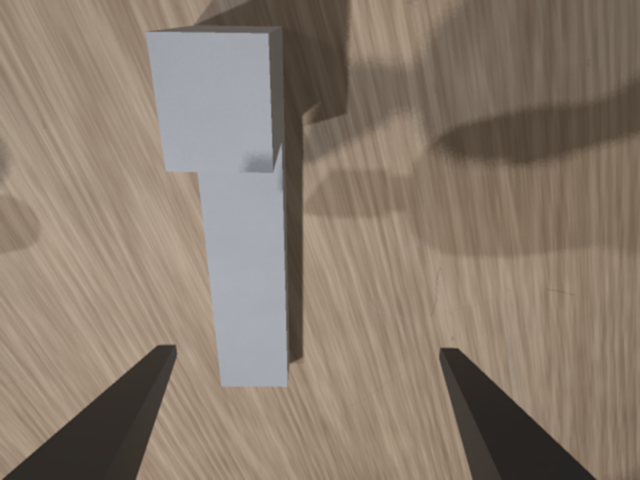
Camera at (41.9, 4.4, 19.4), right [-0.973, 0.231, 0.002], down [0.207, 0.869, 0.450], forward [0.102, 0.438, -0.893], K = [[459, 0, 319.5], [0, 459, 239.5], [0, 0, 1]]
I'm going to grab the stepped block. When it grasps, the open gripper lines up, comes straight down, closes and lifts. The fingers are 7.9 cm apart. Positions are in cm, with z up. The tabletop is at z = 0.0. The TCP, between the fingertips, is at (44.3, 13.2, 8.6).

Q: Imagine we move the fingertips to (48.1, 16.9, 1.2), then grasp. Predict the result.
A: It's held firmly, and lifts cleanly.

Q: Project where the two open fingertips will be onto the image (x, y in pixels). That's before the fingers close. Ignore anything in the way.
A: (173, 320) and (335, 321)

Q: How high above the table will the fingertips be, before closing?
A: 1.2 cm

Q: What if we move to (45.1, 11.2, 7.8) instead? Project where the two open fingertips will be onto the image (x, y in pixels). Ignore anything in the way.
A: (134, 283) and (398, 286)

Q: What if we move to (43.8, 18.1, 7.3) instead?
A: (248, 423) and (461, 425)

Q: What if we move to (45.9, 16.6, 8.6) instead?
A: (169, 433) and (405, 435)
